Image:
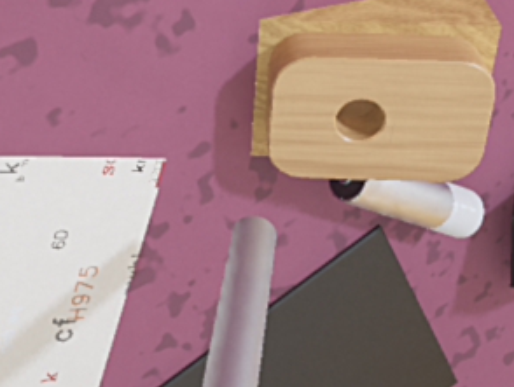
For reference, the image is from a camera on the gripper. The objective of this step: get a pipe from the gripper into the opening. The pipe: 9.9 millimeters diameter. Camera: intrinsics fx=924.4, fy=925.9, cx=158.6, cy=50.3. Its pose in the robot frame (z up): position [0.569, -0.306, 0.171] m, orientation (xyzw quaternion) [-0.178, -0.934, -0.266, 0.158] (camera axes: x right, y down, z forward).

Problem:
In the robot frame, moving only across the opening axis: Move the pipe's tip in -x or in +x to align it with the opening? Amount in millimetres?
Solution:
-x, 26.4 mm

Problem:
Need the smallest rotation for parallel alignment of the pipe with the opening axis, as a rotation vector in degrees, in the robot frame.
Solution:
[-2, -8, 0]

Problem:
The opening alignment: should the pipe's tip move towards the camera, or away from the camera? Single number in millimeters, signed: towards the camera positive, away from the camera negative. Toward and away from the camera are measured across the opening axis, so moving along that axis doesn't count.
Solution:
+13.9

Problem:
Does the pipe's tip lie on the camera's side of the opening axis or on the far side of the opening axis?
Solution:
far side

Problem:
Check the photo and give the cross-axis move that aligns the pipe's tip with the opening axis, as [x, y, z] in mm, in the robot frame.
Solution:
[-26.4, -12.5, 10.5]

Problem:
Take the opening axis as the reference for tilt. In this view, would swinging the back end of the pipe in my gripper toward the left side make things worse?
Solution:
Yes

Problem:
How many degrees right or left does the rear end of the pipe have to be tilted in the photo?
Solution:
8° right.

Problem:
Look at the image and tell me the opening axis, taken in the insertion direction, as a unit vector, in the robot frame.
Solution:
[-0.42, 0.12, -0.90]
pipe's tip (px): [254, 233]
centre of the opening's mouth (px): [360, 121]
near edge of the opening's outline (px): [357, 100]
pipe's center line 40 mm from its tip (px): [232, 368]
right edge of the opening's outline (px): [384, 117]
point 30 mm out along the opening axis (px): [380, 200]
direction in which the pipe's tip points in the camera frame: [0.19, -0.47, 0.86]
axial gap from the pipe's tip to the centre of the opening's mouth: 18.4 mm
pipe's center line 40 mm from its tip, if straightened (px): [263, 370]
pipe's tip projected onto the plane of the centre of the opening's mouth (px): [251, 184]
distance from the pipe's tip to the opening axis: 31.0 mm
